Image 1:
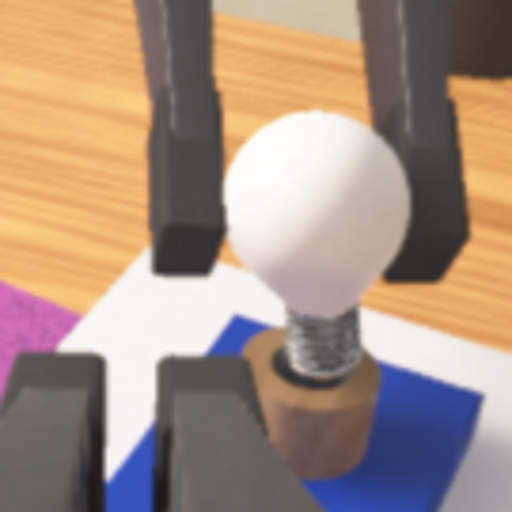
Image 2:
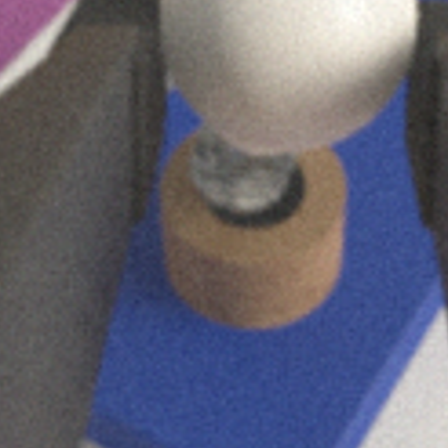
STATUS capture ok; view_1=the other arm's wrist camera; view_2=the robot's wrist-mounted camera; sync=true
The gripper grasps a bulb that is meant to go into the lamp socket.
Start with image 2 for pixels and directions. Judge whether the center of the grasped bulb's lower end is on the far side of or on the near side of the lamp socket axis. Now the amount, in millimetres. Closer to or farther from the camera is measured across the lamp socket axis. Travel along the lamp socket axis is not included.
0 mm
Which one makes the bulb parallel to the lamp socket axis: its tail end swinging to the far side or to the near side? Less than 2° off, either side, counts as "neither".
neither
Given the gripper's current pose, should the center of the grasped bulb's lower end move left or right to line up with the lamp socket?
right
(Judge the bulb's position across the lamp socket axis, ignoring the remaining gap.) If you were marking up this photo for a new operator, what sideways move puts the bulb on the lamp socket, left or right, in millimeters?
Right, 2 mm
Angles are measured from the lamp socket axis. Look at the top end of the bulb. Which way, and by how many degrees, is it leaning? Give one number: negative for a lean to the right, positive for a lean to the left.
-12°
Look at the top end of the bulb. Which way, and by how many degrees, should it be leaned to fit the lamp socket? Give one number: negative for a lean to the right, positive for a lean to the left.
+12°
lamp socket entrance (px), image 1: (310, 366)
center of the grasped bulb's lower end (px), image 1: (325, 356)
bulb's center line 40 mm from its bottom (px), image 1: (310, 133)
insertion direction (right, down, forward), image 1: [-0.08, 0.81, 0.59]
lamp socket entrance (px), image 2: (253, 185)
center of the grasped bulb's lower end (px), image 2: (237, 172)
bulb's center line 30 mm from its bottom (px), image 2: (292, 9)
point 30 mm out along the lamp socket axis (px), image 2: (253, 17)
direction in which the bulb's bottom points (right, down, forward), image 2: [-0.22, 0.67, 0.71]
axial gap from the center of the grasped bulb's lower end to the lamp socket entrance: 2 mm
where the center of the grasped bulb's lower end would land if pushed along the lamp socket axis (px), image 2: (237, 183)
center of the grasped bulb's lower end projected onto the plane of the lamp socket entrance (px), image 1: (322, 367)
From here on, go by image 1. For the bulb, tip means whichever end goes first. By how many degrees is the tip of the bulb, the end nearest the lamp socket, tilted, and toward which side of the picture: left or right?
11° to the right
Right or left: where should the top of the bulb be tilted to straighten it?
right
